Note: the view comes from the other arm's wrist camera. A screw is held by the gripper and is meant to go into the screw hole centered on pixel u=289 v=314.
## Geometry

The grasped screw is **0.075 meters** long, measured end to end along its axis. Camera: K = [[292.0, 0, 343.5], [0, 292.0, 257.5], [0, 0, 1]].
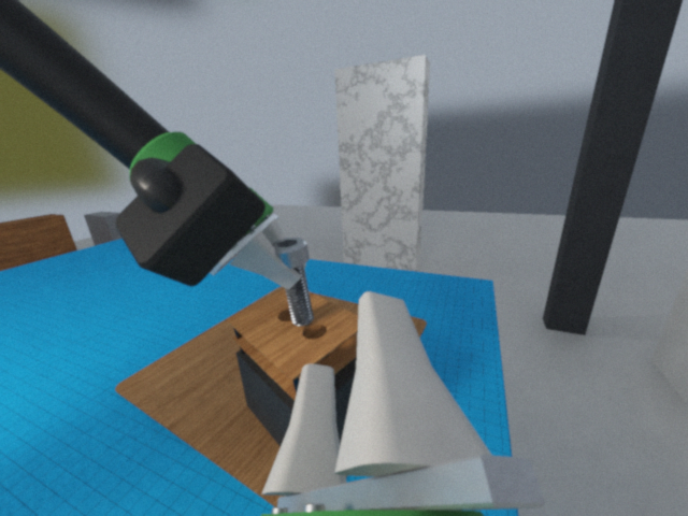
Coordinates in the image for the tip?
x=303, y=319
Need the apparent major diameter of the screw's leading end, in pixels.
20 px
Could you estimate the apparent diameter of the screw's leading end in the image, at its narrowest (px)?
11 px
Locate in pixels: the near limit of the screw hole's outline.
x=290, y=320
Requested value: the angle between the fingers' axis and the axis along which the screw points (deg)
40°
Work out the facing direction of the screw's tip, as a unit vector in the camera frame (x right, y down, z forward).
[0.11, 0.90, 0.41]
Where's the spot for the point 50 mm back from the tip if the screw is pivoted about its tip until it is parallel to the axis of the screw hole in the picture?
x=293, y=271
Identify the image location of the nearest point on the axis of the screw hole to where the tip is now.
x=289, y=313
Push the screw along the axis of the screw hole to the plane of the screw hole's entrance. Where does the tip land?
x=303, y=321
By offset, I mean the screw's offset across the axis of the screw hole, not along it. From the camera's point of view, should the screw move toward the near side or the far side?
Toward the far side.
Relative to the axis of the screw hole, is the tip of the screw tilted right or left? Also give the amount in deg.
0°
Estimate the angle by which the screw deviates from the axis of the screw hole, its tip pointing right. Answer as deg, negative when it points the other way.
0
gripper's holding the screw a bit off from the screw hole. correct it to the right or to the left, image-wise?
to the left
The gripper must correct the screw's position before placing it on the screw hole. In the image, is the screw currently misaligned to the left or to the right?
To the right
